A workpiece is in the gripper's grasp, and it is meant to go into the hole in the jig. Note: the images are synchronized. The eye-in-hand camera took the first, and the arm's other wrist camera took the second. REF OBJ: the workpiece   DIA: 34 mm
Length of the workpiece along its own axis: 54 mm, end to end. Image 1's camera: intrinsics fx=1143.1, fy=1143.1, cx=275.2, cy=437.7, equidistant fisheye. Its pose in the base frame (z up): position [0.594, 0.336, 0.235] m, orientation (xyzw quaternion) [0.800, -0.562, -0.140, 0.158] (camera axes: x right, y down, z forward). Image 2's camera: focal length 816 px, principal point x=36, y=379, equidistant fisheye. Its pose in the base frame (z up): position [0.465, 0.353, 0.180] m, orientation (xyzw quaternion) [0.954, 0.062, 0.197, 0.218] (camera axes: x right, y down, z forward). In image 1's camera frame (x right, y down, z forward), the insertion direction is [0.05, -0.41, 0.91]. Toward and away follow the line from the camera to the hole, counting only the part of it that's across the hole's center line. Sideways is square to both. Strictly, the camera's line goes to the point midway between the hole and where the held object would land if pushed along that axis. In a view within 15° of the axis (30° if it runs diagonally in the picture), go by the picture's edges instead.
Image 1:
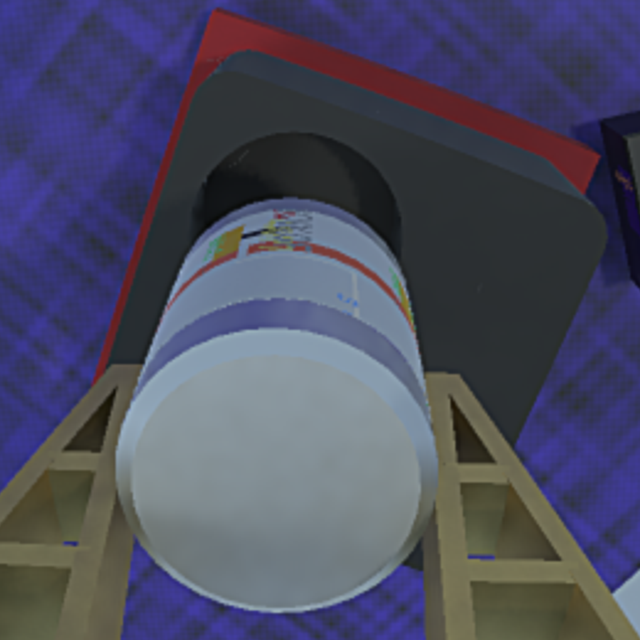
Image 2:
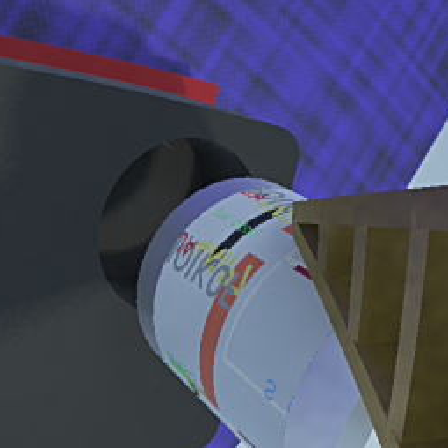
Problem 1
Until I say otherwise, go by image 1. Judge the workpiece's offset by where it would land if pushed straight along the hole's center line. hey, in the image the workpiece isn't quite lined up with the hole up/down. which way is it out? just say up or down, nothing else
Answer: down
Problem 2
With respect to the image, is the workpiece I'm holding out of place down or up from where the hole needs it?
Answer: down
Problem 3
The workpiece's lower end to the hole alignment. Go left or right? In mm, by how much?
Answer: 0.1 mm left
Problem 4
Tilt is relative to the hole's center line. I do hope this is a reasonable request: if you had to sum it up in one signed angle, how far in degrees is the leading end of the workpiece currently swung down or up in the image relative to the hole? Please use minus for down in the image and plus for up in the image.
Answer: +3°
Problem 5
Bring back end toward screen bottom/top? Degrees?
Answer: Toward screen top, 3°
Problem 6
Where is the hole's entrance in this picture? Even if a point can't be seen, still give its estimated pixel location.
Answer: x=295, y=237
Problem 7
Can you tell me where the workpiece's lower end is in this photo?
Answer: x=291, y=307
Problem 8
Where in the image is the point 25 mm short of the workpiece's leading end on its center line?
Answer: x=285, y=376
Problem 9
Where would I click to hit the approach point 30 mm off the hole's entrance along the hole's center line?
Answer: x=288, y=290
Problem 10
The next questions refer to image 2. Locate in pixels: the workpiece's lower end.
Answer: x=226, y=276
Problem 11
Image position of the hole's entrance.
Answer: x=182, y=229
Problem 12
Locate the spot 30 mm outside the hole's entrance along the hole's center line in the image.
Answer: x=276, y=285
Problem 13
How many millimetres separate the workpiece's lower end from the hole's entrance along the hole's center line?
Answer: 22.6 mm
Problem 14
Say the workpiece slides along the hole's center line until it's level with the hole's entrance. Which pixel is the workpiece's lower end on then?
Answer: x=160, y=234
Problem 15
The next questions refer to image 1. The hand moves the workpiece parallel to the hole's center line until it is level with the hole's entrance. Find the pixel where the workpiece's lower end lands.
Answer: x=295, y=265
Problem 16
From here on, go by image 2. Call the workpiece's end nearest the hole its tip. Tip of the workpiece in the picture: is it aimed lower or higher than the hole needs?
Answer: higher
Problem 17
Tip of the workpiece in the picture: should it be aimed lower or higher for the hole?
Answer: lower
